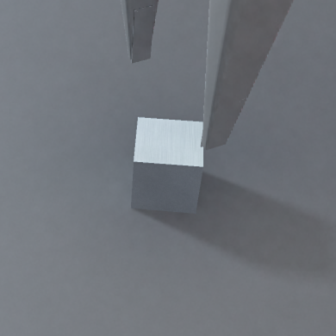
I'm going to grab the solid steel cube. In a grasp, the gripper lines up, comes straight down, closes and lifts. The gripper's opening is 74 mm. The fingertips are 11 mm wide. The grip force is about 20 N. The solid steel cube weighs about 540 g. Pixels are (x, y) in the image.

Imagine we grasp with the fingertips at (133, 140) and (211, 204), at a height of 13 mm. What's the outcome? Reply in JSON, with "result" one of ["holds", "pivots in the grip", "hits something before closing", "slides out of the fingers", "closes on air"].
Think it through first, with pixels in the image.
Way in: clear.
The fingers overlap it by 28 mm from their tips.
Width at the pads: 57 mm
Once gripped, the pads press on it head-on.
Weight: about 540 g
Center of mass: (166, 165), 4 mm horizontally from the middle of where it's gripped
The pads can hold that.
Answer: {"result": "holds"}
